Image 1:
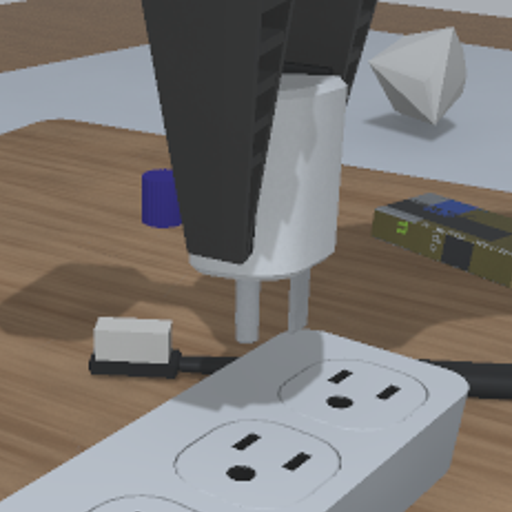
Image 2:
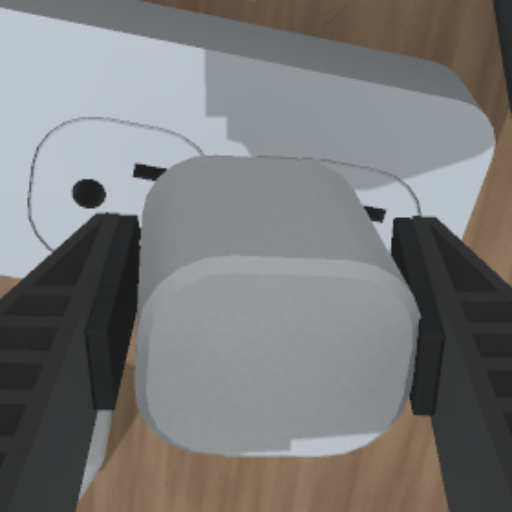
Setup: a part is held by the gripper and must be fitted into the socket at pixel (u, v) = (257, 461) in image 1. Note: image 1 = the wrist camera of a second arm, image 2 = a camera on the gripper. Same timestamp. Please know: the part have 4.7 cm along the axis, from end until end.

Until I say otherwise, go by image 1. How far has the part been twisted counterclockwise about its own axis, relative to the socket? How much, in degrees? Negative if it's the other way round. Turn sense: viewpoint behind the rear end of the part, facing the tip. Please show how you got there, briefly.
Across its tip, its midline runs from (230, 328) to (289, 337)
Matched to the socket, that would run from (232, 327) to (287, 338)
So it's rolled about 6° counterclockwise
=> 6
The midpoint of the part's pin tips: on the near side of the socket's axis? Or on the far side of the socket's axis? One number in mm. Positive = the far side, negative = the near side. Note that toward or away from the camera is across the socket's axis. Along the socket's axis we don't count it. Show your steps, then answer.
Image 1: tip at (259, 332), socket at (257, 461)
Image 2: tip at (240, 196), socket at (121, 199)
Let g be the gap along the axis, d the offset away from image 1's camera, and s the offset to the right in image 1
s ≈ -1.8 mm
In image 1 it looks 27.3 mm out along the axis: 0.85 g + 0.52 d = 27.3
In image 2 it looks -5.0 mm out along the axis: 0.48 g - 0.52 d + 0.71 s = -5.0
Solving: g = 17.7 mm, d = 23.5 mm
=> 23.5
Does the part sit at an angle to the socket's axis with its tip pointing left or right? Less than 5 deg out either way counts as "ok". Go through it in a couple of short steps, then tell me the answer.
Tip at (259, 332)
30 mm back along its center line: (264, 183)
If it were straight, that would be at (271, 187)
The difference has a component of 7.1 px left
At about 5.14 px/mm, that's 7.1 / 5.14 = 1.4 mm
Its rear end leans asin(1.4 / 30) = 3° that way, so its tip points right
=> ok
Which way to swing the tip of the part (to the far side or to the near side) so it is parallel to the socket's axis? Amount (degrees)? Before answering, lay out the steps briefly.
If it were straight, the part would be seen about 66° from end-on
It's seen about 72° from end-on
Its rear end leans 72 - 66 = 6° to the far side, so its tip points to the near side
=> Far side, 6 deg
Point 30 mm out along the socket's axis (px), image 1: (269, 324)
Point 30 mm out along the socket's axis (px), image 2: (97, 292)
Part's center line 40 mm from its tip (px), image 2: (271, 331)
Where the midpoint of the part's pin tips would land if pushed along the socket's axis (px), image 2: (239, 150)
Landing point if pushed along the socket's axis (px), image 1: (253, 406)
